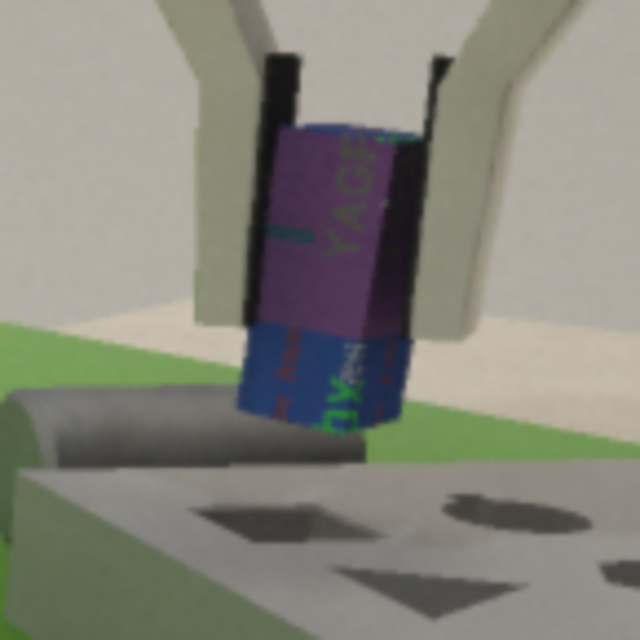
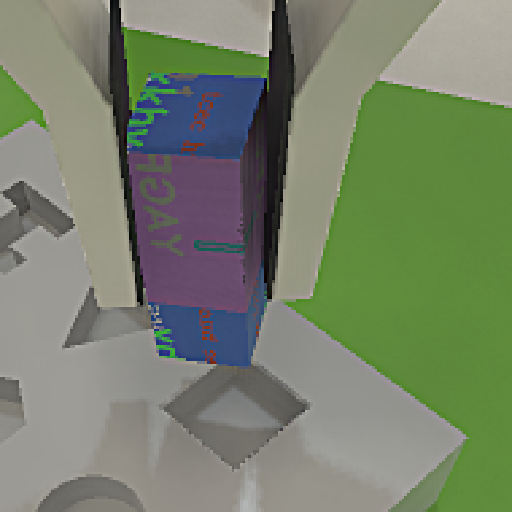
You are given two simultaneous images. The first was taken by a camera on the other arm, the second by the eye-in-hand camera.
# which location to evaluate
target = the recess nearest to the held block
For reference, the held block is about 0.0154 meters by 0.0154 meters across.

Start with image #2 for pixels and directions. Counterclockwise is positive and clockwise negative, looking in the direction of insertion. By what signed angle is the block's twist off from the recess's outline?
+32°

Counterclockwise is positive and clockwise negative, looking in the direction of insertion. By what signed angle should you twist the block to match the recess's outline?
-32°

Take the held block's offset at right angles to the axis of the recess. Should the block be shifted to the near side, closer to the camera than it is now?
Yes

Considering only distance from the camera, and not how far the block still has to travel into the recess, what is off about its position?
It is too far from the camera

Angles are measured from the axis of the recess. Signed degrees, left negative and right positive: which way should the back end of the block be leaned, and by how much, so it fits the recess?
+3°

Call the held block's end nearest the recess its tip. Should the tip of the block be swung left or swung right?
It should be swung left.

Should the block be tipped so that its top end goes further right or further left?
right

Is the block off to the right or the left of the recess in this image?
The left

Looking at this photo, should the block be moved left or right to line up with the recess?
It should be moved right.

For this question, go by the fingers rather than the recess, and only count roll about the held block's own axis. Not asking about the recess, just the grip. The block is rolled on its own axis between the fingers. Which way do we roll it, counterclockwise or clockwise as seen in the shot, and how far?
Counterclockwise, 16°

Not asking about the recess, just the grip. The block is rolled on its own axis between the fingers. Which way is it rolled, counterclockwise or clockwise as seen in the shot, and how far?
Clockwise, 16°
